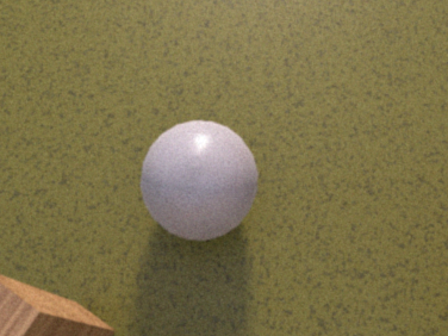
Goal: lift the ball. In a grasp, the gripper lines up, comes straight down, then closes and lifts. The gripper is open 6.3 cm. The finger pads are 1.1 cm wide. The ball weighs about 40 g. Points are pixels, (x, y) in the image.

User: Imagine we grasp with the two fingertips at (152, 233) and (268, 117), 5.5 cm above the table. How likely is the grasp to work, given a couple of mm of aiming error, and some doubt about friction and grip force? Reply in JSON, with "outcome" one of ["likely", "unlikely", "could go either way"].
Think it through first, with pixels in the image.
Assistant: Way in: clear.
Between the pads: nothing. They close 0.5 cm short of it.
Answer: {"outcome": "unlikely"}
